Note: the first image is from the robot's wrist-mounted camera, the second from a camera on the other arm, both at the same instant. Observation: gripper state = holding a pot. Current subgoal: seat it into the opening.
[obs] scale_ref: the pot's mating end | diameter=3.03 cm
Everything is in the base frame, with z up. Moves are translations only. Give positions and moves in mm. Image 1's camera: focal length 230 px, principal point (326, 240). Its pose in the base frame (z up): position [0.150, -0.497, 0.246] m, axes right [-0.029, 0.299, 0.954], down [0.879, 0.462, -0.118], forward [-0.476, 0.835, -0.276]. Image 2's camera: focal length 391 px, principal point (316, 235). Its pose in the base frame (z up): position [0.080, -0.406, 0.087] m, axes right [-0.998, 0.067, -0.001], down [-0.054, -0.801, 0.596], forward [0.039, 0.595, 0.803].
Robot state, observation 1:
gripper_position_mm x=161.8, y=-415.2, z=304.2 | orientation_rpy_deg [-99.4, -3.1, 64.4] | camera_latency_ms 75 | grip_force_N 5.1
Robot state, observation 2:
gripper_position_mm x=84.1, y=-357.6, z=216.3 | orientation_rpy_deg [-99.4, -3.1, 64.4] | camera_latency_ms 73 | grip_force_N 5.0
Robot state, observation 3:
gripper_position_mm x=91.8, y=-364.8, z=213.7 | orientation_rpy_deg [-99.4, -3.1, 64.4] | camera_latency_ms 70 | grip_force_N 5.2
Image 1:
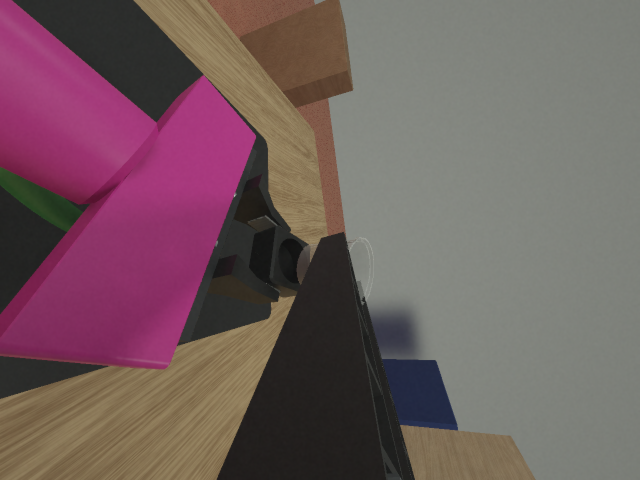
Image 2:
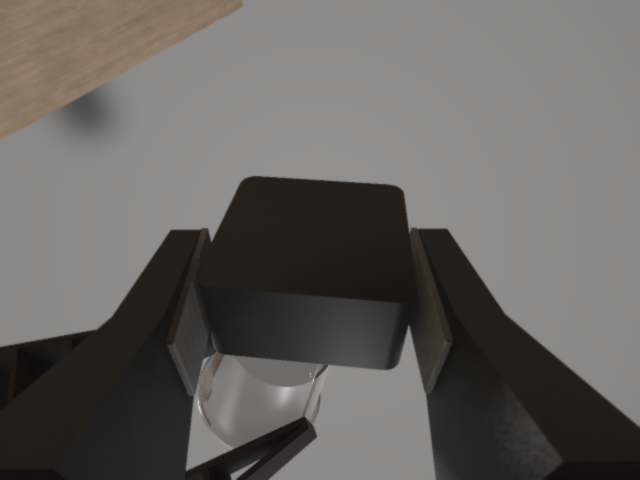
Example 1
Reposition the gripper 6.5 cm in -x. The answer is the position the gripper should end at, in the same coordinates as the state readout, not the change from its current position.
x=26.8, y=-364.8, z=213.7
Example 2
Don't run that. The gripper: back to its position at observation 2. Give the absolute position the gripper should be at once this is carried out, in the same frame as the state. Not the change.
x=84.1, y=-357.6, z=216.3
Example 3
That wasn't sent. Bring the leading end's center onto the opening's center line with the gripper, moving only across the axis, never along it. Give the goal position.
x=83.7, y=-364.4, z=213.8
